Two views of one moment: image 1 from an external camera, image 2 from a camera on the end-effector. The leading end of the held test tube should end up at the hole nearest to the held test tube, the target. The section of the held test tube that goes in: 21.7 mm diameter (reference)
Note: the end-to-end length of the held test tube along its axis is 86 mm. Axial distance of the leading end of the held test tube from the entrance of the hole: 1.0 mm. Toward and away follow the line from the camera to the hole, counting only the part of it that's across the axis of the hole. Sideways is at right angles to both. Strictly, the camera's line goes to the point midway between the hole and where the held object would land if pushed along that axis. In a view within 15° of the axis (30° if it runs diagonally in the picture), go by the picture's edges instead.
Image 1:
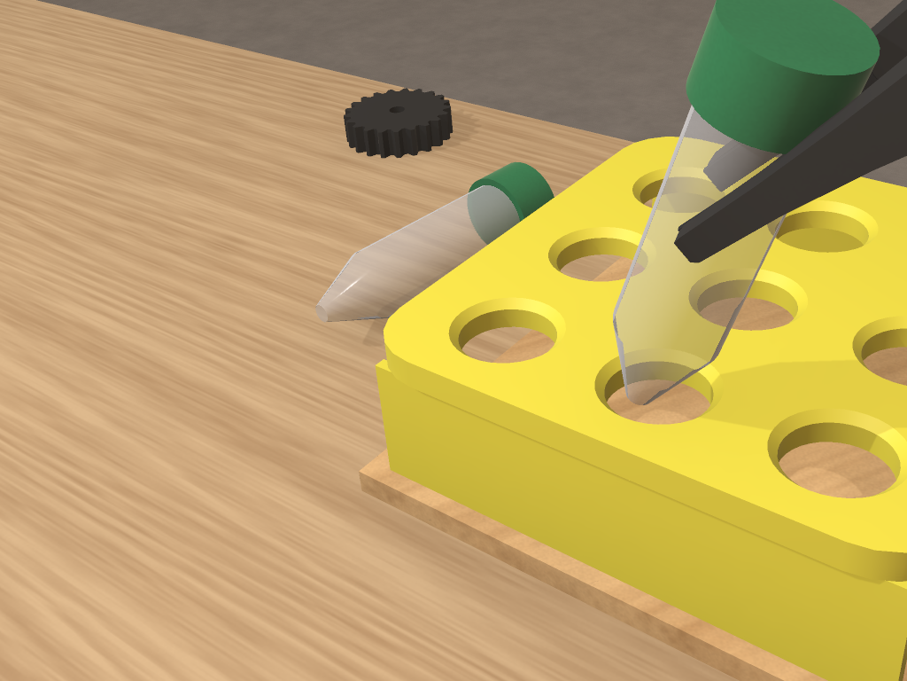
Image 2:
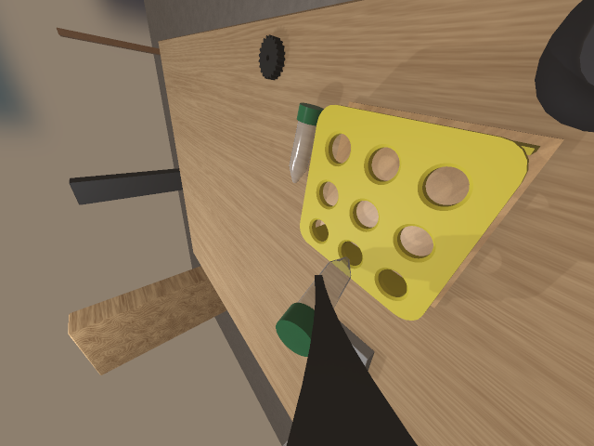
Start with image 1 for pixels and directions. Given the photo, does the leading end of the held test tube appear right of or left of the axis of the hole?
left

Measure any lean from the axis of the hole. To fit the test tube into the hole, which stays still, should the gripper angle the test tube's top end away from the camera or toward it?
Angle the top end 10 degrees away from the camera.

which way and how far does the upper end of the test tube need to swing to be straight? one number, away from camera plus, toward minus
+10°

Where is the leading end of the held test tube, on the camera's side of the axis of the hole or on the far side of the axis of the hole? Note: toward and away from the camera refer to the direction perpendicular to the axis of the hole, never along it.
camera's side

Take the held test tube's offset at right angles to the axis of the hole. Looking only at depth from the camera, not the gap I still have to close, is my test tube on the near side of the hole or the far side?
It's on the near side.

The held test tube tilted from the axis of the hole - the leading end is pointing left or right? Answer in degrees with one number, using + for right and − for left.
-16

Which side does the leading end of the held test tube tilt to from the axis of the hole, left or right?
left

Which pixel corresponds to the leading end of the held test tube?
(638, 395)

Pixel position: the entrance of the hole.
(658, 384)

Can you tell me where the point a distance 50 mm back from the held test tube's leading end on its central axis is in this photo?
(719, 208)

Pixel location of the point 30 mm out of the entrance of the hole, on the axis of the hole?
(661, 260)

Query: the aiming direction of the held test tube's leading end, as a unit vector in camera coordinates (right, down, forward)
[-0.17, 0.69, 0.71]

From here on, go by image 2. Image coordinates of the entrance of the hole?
(349, 254)

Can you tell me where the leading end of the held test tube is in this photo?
(346, 259)

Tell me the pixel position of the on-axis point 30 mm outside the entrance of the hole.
(326, 267)

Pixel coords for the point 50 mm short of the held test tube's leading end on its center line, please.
(321, 296)

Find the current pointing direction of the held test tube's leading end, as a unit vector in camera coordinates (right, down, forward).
[0.52, -0.39, 0.76]

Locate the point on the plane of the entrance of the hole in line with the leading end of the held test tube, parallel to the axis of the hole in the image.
(347, 259)

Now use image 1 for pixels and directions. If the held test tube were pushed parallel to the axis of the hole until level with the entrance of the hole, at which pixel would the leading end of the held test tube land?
(638, 399)

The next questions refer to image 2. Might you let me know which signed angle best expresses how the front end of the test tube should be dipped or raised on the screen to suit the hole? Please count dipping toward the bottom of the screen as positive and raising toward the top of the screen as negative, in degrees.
+16°
